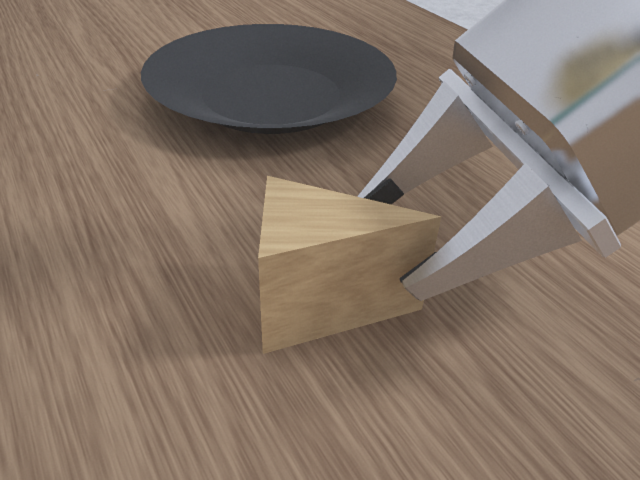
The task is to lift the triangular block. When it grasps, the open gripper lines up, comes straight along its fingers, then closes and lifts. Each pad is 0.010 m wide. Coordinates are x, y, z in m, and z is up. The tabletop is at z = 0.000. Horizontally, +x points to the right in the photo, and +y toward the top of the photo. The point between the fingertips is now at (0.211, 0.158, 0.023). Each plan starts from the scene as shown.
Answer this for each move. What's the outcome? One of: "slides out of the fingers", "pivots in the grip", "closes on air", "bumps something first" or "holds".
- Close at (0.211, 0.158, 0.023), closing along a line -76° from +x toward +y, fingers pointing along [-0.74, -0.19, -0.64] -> holds
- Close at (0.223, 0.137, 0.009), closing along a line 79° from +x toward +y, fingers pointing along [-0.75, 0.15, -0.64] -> holds
